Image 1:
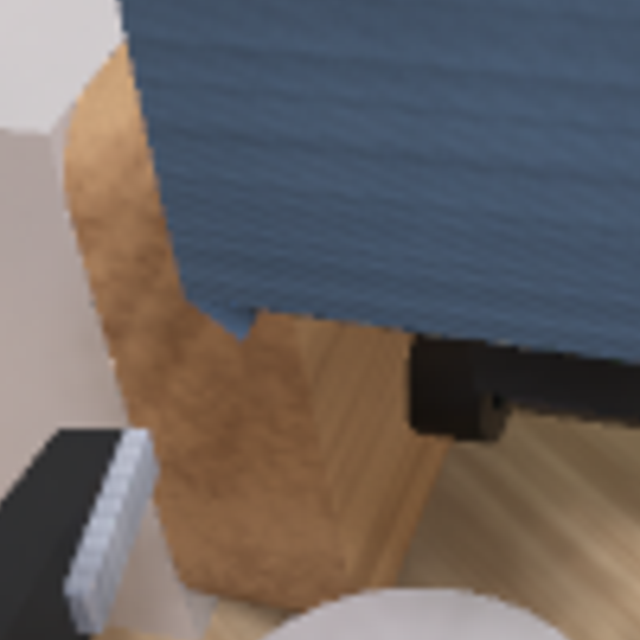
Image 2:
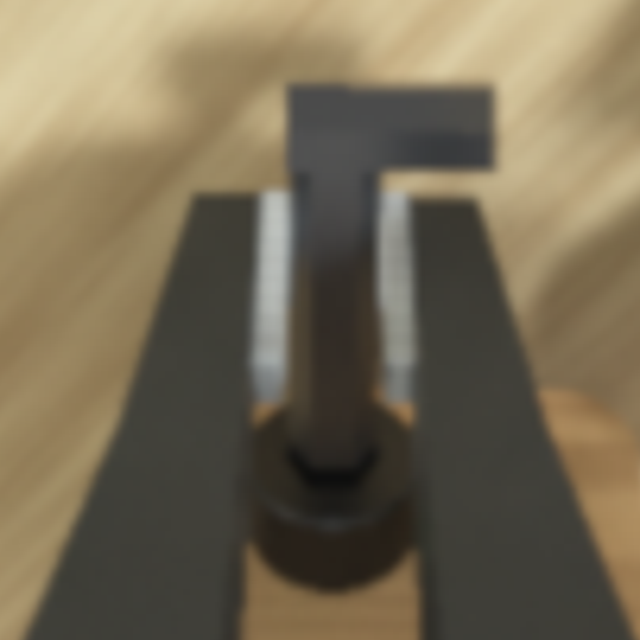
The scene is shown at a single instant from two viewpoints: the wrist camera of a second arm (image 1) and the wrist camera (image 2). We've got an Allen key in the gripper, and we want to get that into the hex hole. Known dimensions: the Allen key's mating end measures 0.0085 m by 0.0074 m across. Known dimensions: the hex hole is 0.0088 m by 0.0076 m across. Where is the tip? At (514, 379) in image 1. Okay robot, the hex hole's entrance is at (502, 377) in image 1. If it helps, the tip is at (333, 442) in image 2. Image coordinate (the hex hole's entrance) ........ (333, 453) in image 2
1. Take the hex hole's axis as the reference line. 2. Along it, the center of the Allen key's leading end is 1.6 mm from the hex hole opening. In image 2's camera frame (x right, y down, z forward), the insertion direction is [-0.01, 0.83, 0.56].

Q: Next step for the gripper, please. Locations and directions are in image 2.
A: It's lined up and straight, so slide it straight in.
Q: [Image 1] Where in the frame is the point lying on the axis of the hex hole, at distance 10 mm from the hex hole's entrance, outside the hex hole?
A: (578, 388)
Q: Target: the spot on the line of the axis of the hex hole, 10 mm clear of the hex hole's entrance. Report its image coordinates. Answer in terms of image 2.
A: (333, 381)
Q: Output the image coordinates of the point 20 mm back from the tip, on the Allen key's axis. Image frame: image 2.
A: (334, 290)
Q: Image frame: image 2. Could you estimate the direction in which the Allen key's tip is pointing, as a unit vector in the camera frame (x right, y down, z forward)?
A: [-0.01, 0.83, 0.56]
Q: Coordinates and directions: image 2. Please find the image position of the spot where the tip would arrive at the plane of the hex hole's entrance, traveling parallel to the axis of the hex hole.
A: (332, 454)
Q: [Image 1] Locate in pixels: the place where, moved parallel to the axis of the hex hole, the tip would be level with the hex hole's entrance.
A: (502, 377)
